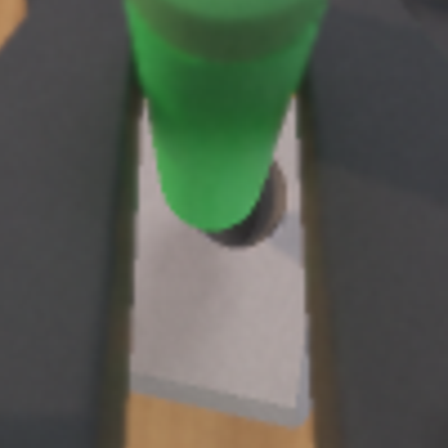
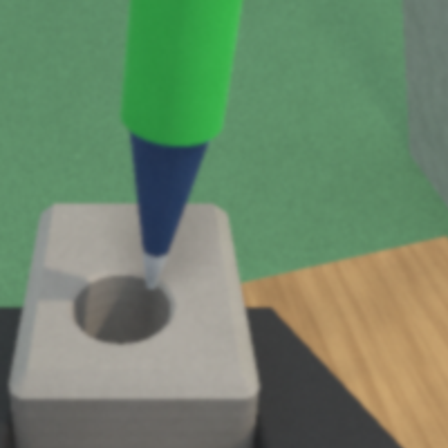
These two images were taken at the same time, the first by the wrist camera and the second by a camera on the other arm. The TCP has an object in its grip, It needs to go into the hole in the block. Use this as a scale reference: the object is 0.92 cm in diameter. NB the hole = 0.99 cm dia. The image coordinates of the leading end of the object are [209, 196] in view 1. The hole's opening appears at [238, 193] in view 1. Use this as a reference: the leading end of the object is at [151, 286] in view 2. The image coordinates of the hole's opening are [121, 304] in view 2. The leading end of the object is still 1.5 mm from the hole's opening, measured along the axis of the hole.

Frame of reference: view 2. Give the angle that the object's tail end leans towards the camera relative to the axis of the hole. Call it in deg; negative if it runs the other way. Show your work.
If it were straight, the object would be seen about 49° from end-on
It's seen about 48° from end-on
Its tail end leans 49 - 48 = 1° towards the camera, so its leading end points away from the camera
=> 1
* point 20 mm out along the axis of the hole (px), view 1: [261, 180]
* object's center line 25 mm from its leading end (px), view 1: [211, 165]
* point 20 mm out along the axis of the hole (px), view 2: [120, 130]
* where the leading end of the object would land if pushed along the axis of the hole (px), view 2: [151, 297]
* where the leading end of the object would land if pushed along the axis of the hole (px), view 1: [208, 197]
